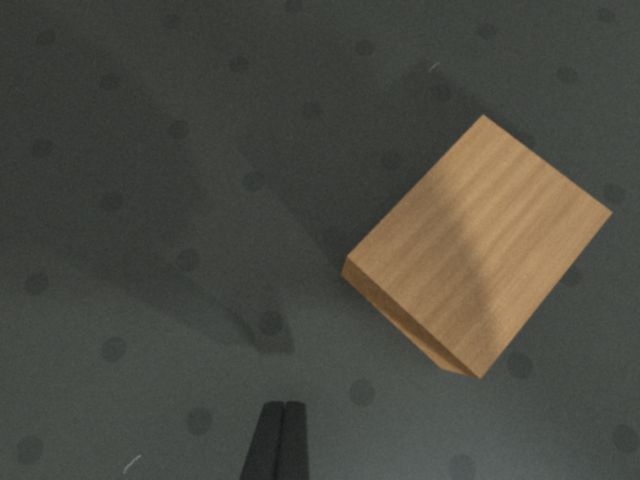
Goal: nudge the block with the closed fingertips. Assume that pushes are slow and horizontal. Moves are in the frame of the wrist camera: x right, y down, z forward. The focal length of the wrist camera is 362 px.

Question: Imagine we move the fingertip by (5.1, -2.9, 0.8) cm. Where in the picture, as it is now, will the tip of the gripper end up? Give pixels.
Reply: (451, 299)

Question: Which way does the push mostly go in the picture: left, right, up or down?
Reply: right

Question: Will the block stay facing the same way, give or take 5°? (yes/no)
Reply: no

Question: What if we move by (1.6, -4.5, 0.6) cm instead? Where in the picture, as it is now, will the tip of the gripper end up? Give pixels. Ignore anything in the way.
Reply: (338, 248)
